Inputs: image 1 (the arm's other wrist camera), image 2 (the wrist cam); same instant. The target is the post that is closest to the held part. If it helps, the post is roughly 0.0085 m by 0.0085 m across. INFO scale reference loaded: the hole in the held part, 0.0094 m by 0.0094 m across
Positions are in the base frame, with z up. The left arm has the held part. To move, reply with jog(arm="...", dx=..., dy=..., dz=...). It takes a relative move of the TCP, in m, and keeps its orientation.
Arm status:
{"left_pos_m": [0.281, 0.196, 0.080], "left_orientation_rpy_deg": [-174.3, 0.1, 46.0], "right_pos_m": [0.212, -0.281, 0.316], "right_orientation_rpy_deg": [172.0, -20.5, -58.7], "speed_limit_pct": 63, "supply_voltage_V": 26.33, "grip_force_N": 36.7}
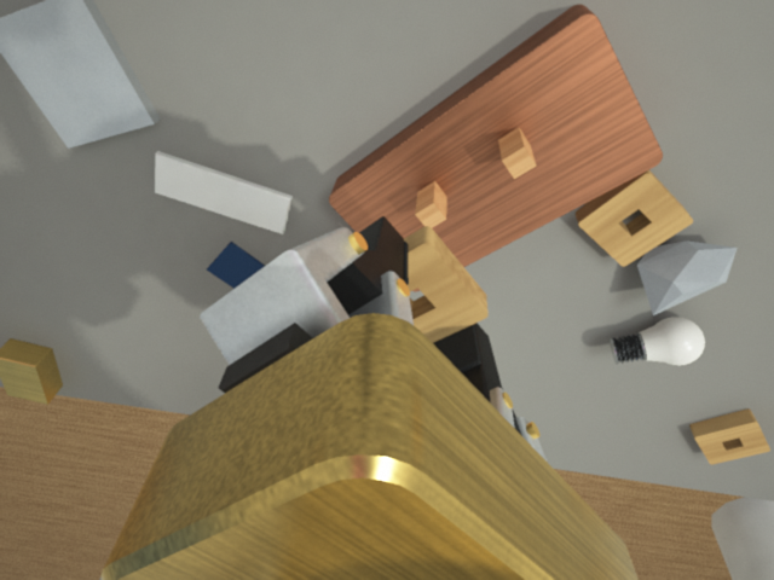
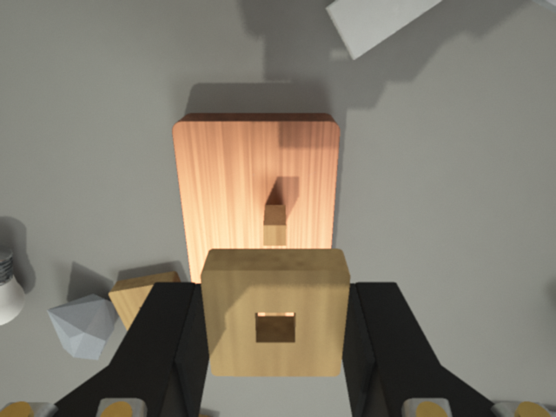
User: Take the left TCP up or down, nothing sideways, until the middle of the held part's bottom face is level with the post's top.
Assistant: jog(arm="left", dx=0.000, dy=0.000, dz=-0.040)
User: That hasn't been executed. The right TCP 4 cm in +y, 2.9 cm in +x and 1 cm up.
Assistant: jog(arm="right", dx=0.029, dy=0.040, dz=0.010)
